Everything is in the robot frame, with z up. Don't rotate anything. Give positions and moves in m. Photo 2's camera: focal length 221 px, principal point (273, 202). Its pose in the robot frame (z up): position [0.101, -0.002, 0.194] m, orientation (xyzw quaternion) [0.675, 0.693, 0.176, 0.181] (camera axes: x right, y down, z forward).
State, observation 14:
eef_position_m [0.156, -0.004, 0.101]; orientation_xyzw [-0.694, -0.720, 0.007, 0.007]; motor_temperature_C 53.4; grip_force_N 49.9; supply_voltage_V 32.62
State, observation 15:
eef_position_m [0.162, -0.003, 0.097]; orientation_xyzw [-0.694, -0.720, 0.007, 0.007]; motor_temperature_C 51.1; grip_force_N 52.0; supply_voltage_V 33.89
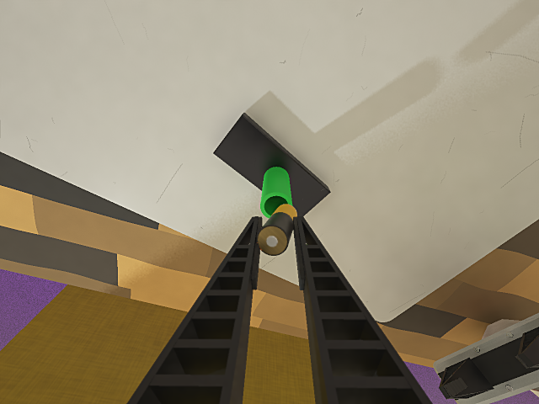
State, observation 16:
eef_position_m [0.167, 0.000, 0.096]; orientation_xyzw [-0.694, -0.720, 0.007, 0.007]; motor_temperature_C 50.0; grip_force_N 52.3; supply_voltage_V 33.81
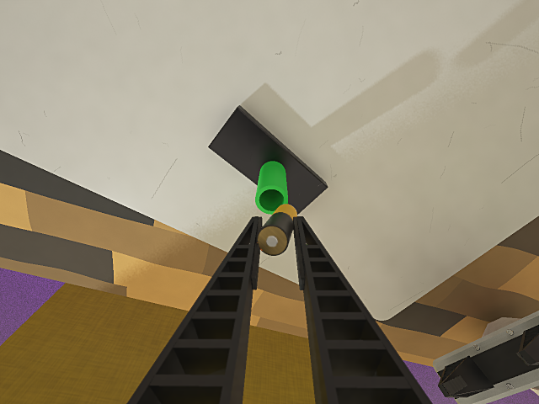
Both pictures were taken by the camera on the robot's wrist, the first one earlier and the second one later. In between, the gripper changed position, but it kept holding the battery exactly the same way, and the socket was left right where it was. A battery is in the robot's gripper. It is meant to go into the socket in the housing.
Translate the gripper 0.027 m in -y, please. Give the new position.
[0.167, -0.027, 0.096]

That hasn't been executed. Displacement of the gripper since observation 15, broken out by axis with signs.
[0.005, 0.003, -0.001]
